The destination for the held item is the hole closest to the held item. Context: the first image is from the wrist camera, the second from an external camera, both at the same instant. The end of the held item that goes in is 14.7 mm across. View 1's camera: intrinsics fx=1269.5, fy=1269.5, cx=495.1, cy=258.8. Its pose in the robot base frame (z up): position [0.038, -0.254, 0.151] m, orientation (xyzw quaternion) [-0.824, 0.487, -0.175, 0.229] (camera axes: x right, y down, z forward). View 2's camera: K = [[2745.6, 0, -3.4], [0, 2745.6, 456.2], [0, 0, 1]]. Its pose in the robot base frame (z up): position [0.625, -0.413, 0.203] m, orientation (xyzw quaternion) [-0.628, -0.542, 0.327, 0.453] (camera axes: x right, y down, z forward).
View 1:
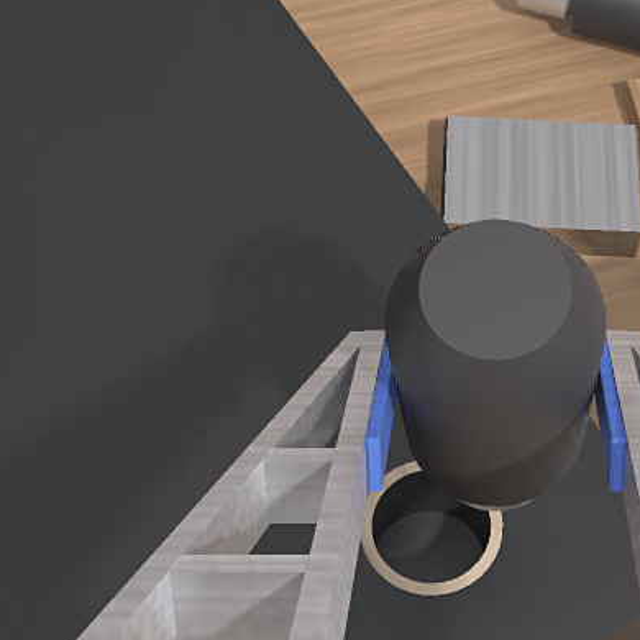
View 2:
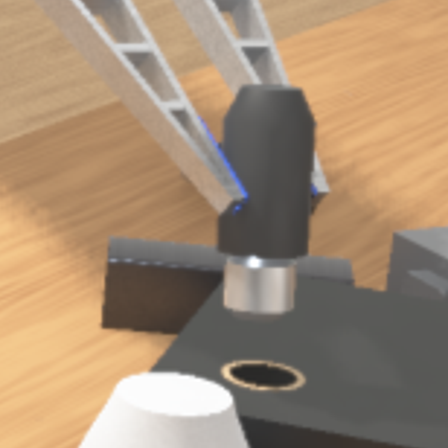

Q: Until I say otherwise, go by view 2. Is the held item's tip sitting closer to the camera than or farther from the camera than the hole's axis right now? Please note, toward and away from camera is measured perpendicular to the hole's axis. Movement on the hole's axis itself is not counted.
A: Closer

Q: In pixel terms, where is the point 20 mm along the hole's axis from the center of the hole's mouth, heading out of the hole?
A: x=274, y=288

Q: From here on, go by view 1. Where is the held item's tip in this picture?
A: x=495, y=453

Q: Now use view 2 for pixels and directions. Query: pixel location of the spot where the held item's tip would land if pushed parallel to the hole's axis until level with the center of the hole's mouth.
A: x=249, y=385

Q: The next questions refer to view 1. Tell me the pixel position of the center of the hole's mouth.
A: x=431, y=525

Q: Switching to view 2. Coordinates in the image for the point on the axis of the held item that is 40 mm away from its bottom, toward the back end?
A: x=269, y=128

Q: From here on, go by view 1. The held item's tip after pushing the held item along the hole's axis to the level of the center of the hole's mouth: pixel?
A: x=487, y=505

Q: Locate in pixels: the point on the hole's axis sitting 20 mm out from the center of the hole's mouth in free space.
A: x=435, y=459

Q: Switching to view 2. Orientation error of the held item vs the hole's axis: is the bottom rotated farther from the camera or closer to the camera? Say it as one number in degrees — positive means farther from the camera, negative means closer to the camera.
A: -9

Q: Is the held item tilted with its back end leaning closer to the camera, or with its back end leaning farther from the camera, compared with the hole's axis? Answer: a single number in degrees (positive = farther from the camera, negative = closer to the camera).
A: 9

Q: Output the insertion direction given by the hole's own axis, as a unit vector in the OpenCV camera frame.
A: [-0.08, 0.92, 0.38]

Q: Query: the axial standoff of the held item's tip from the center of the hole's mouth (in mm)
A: 15.6 mm

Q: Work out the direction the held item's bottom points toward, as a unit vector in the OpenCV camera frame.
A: [-0.04, 0.97, 0.23]

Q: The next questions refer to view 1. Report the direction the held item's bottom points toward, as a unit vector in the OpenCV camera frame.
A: [0.00, 0.42, 0.91]

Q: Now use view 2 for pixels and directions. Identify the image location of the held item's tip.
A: x=257, y=316

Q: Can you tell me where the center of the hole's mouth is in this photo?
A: x=263, y=375

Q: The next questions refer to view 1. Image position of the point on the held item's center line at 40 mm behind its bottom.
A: x=495, y=326

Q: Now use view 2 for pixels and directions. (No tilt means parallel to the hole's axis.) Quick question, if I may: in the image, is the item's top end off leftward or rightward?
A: It is off 4° leftward.

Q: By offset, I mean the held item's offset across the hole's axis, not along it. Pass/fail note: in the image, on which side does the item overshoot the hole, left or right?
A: Left

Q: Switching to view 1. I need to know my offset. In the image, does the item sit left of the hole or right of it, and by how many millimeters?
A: Right of it, 6.8 mm

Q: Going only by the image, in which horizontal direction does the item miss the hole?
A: Rightward
